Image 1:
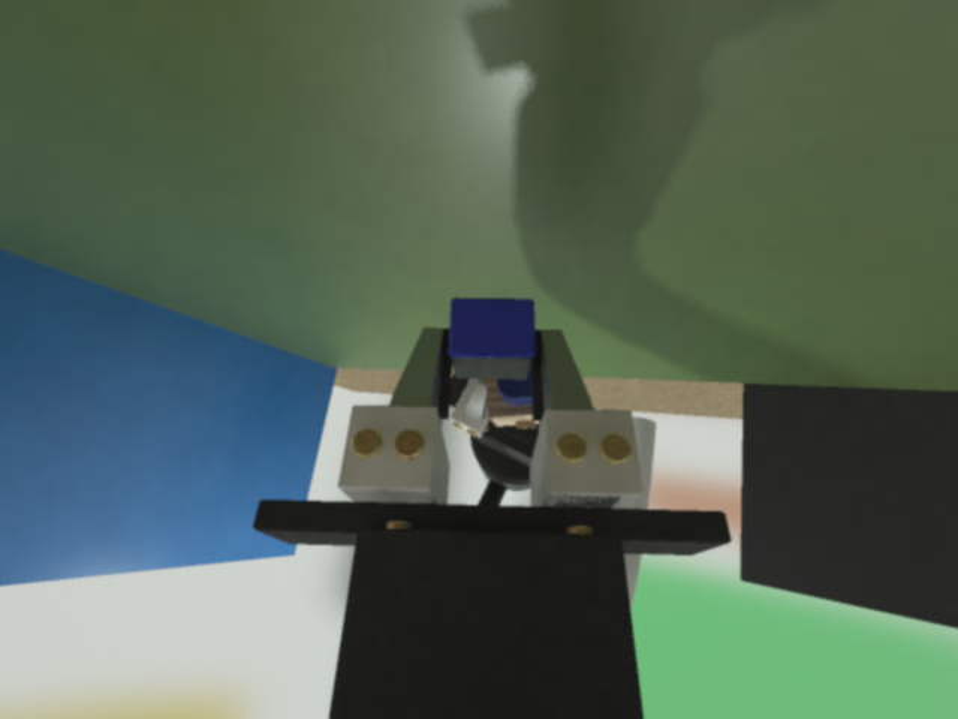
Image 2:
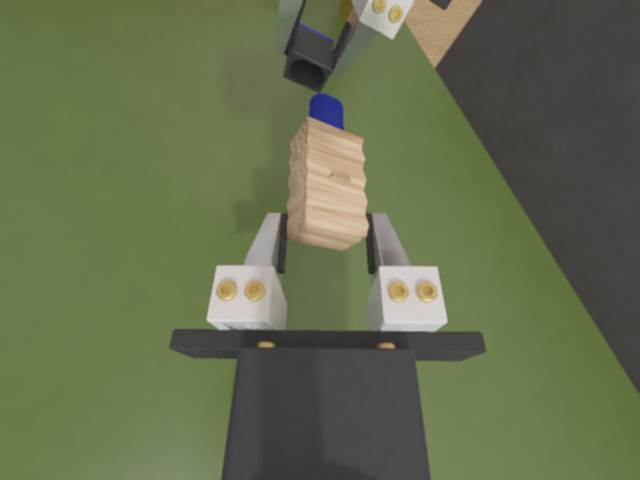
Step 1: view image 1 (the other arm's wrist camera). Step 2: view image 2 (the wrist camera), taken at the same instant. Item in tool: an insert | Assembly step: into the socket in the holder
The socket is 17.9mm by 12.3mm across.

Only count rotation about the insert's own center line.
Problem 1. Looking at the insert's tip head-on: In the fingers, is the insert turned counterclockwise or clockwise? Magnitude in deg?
30° counterclockwise
